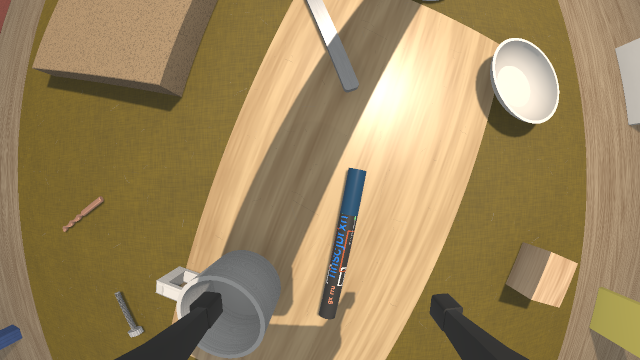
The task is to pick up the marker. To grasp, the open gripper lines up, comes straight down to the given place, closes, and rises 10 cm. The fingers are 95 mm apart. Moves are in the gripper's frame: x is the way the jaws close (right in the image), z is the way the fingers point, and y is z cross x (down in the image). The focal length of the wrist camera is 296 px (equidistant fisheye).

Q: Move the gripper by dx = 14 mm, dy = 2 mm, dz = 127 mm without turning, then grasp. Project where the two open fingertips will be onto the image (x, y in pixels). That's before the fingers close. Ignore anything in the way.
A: (287, 245) and (397, 245)

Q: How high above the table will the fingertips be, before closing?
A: 19 mm

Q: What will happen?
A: The fingers miss it, and close on air.

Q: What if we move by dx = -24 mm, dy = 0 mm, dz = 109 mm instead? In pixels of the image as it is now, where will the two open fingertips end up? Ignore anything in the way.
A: (239, 246) and (356, 249)

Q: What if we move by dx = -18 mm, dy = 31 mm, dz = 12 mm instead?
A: (204, 339) and (382, 348)
